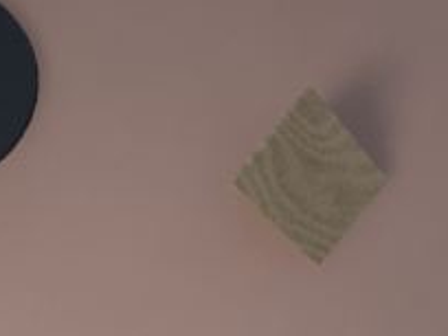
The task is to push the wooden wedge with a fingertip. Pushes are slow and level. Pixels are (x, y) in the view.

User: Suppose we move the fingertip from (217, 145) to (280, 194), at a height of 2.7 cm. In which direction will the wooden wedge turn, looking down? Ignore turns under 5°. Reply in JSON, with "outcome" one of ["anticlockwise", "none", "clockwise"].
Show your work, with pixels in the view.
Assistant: In the view, it goes mostly right.
The center of mass is at (301, 174). Projected to the push's height, it's at (301, 168).
The push's line passes below the center of mass.
Pushing right, below the center of mass, turns it counterclockwise.
Answer: {"outcome": "anticlockwise"}
